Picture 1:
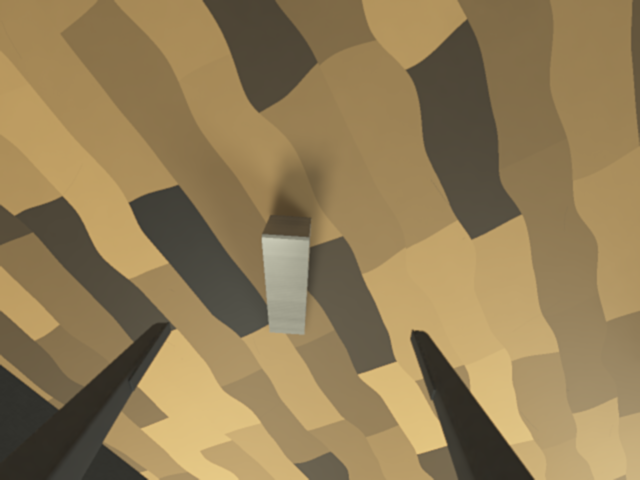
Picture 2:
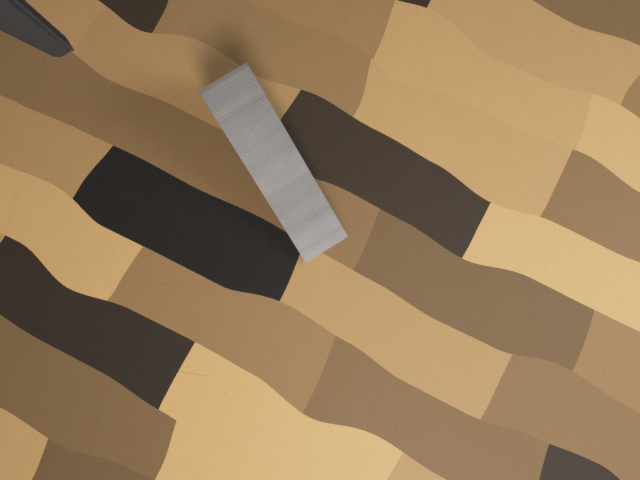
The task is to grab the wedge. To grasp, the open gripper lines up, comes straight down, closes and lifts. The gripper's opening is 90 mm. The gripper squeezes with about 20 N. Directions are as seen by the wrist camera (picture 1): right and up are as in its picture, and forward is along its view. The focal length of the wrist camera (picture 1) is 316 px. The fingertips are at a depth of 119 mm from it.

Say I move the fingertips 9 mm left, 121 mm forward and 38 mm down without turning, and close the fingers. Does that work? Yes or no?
No
